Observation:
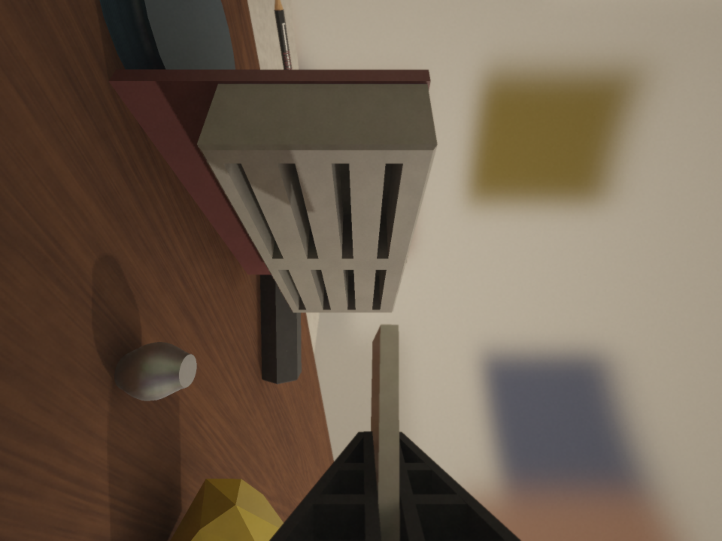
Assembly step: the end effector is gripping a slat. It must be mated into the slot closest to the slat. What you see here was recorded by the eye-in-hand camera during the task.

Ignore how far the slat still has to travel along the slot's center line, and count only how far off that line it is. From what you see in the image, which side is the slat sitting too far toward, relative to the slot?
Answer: The left
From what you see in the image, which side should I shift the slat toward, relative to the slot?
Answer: The right
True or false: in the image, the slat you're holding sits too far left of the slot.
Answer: True
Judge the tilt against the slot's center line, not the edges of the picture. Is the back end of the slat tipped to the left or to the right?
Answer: left
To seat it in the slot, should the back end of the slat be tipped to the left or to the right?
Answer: right
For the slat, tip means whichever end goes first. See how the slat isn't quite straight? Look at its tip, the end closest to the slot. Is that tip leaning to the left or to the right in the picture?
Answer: Right
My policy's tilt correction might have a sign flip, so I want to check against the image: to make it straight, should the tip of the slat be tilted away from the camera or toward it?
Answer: The tip should be tilted away from the camera.
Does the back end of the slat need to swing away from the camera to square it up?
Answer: No
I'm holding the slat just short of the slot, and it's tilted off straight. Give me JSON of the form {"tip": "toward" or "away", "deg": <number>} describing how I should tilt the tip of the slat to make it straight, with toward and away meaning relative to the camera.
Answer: {"tip": "away", "deg": 10.6}
